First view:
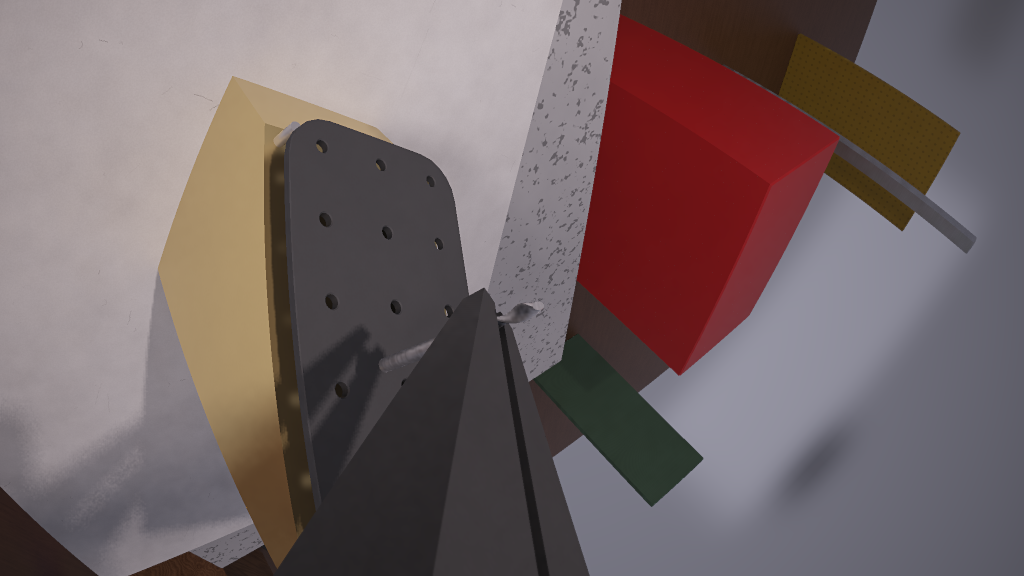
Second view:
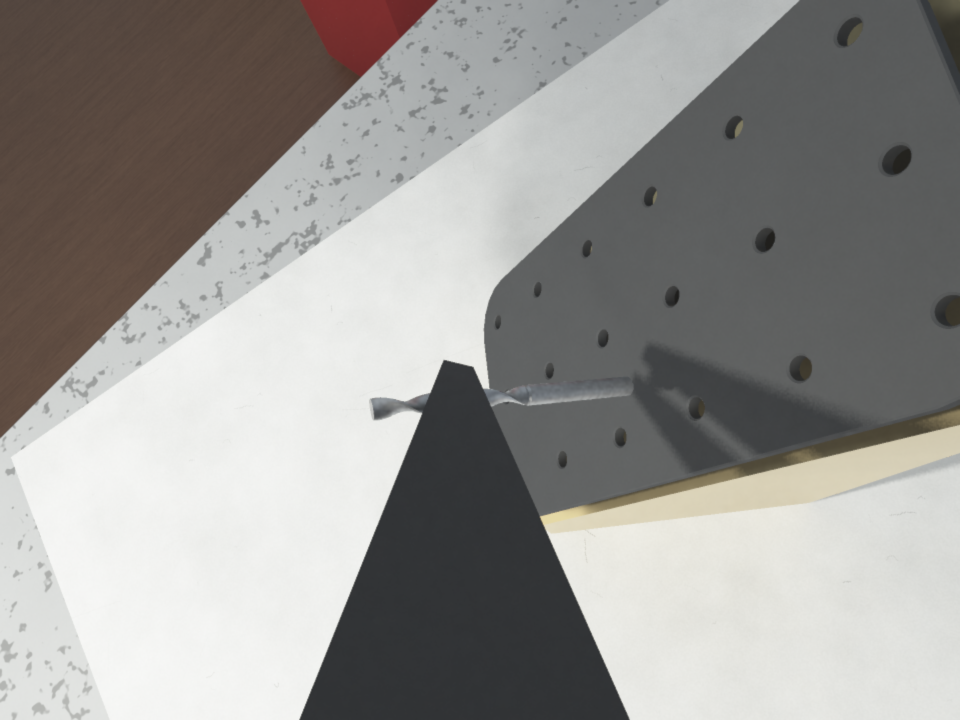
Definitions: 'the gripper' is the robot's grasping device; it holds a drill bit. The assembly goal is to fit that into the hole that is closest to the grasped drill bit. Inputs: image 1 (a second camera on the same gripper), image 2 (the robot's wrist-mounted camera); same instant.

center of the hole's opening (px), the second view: (695, 408)
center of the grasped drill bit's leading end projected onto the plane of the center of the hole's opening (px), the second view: (674, 387)
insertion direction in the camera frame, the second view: [0.89, 0.05, 0.45]
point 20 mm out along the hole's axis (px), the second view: (631, 406)
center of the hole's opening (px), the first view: (342, 389)

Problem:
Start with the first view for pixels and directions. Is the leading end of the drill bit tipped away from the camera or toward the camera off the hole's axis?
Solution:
away

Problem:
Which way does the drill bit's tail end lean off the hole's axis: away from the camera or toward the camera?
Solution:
toward
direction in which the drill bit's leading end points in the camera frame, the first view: [-0.73, 0.32, 0.61]
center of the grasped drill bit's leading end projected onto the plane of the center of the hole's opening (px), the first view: (356, 372)
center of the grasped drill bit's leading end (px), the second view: (628, 385)
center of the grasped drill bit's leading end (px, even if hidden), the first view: (383, 365)

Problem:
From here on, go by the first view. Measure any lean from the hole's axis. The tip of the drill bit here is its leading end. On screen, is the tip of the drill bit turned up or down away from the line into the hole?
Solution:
down

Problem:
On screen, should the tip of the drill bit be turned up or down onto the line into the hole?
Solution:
up
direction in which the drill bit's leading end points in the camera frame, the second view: [0.90, -0.06, 0.44]

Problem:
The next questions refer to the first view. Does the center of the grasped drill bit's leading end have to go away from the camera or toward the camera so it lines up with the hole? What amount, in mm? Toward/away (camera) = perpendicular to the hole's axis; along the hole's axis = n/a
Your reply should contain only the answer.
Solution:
toward, 7.7 mm

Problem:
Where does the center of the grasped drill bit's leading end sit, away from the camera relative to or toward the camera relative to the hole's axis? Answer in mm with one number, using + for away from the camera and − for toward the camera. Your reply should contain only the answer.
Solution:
7.7
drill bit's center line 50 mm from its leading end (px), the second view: (442, 402)
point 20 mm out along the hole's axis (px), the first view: (380, 381)

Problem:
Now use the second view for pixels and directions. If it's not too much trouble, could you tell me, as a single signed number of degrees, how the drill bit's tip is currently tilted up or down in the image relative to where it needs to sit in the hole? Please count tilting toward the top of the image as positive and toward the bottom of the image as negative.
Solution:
+6°
